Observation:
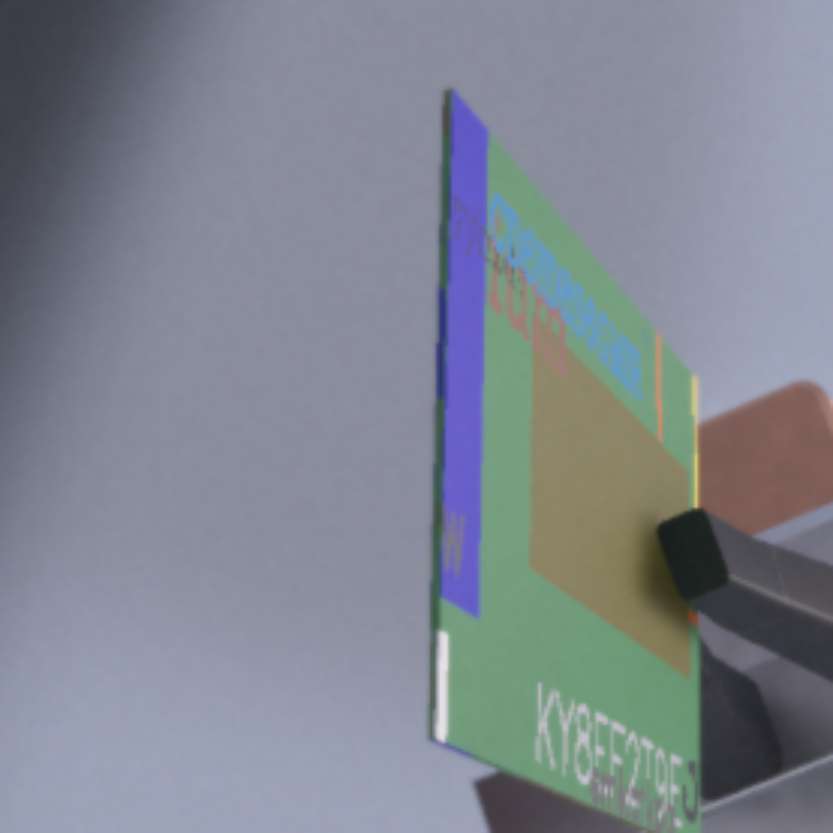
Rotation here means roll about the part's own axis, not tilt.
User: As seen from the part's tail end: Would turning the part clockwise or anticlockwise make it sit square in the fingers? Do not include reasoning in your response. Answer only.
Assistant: Clockwise
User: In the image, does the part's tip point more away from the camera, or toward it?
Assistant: Toward
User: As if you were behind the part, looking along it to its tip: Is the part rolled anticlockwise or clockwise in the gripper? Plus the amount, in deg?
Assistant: Anticlockwise, 20°
